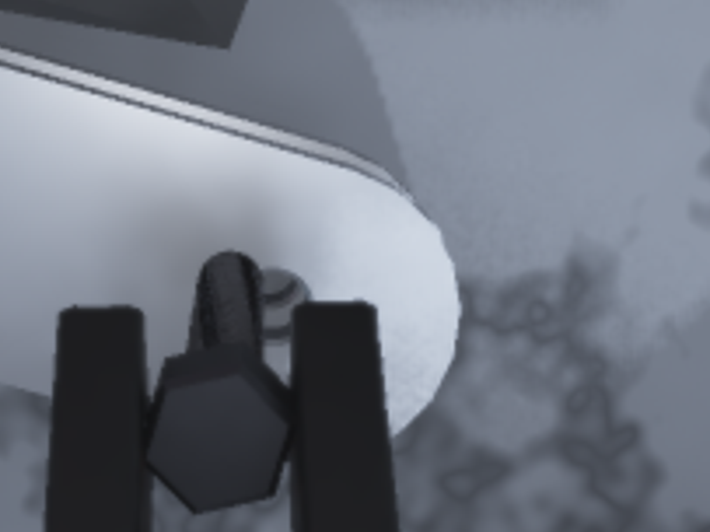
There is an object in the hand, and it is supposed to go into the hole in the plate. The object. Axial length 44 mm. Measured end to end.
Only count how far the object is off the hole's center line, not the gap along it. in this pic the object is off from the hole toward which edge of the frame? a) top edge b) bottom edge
a
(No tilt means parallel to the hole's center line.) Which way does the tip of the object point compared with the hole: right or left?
Right
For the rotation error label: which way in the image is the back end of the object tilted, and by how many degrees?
Left, 1.8°
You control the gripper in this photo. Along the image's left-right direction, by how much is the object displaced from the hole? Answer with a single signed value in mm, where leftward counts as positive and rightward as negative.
+3.9 mm
